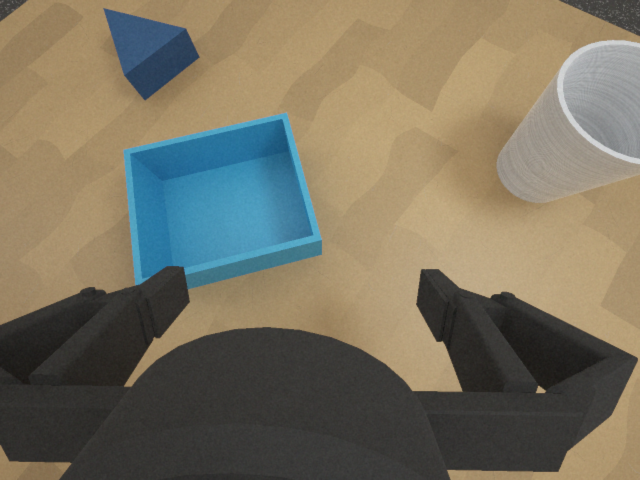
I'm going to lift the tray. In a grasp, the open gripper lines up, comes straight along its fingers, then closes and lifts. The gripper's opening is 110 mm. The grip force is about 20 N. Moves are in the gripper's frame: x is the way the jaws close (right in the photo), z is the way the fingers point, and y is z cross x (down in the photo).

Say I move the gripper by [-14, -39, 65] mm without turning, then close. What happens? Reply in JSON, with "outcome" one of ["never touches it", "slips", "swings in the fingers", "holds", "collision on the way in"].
{"outcome": "holds"}

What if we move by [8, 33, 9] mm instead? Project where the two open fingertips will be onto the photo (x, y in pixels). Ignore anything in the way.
[219, 329] and [421, 332]

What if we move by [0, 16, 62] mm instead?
[230, 261] and [387, 263]

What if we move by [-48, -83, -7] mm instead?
[9, 87] and [316, 88]

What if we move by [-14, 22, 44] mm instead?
[201, 281] and [370, 283]
